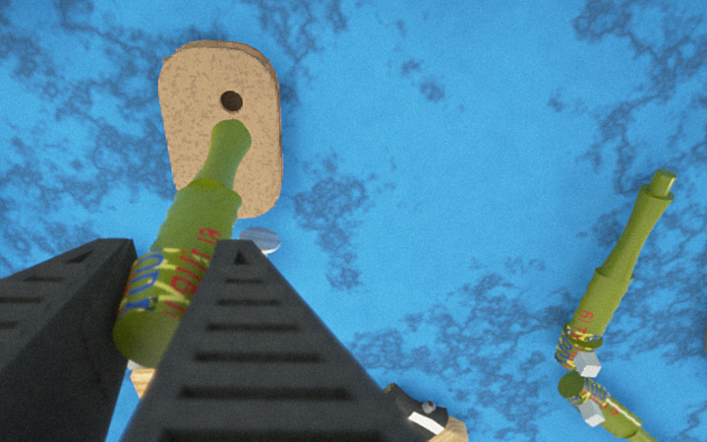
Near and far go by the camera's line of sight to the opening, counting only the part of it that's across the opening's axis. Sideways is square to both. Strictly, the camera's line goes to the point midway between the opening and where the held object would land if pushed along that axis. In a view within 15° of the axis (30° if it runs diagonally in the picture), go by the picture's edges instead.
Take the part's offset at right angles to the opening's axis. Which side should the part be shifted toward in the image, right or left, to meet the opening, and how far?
Left, 3.2 mm
